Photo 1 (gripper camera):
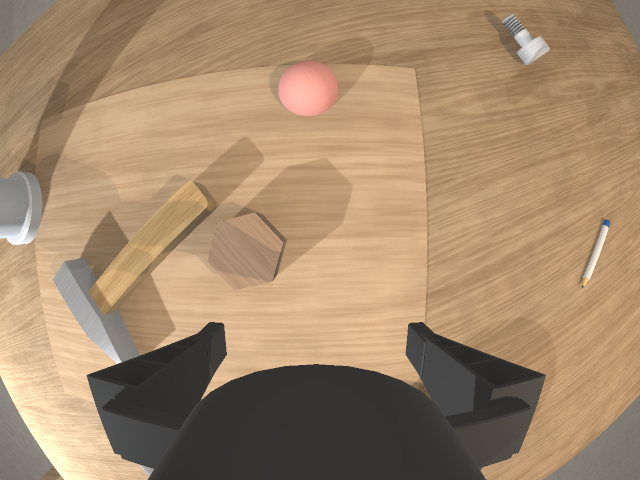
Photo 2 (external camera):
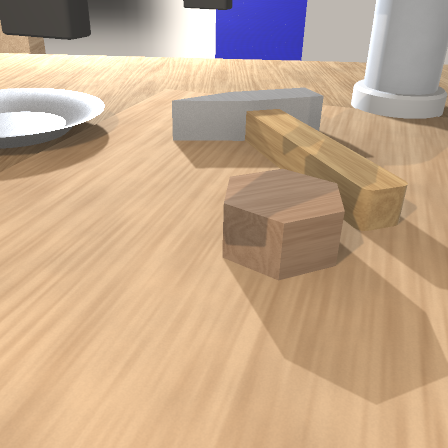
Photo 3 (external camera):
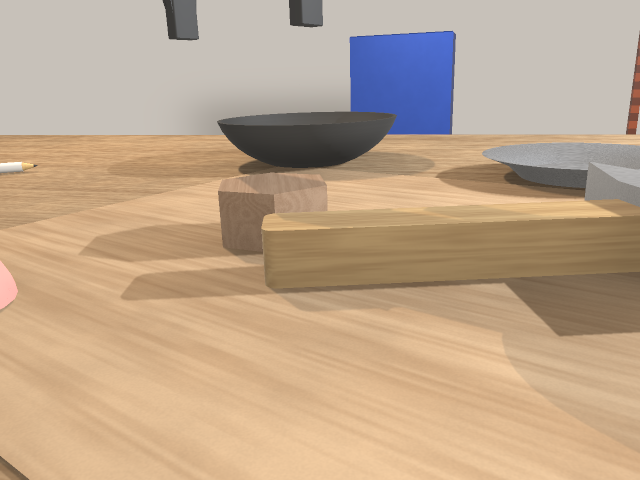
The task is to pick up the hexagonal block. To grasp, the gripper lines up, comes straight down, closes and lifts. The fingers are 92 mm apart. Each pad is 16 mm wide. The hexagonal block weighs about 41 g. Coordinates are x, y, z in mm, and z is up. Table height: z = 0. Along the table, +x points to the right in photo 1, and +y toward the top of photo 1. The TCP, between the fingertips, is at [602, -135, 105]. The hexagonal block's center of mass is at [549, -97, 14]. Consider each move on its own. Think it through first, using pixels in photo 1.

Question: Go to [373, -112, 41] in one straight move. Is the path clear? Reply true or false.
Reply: Path of the gripper's tip: [316, 342] to [66, 266]
Height above the table: 105 mm to 41 mm
Nothing is in the way.
Answer: true

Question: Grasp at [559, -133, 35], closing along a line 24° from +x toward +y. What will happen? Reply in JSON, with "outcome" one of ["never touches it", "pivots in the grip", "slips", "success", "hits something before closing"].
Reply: Open fingertips: [205, 321] and [314, 276]
Their height above the table: 35 mm
Way in: clear.
Between the pads: nothing. They close 7 mm short of it.
Answer: {"outcome": "never touches it"}
